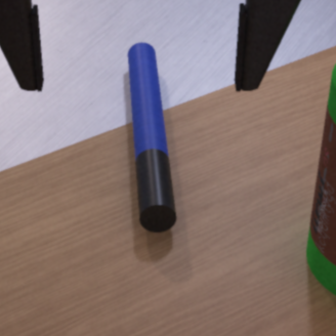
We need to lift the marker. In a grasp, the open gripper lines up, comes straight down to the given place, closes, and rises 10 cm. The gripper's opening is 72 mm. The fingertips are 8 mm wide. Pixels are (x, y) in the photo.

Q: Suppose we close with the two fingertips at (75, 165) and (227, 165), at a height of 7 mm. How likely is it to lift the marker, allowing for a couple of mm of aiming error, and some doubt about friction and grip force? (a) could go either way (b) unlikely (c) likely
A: c
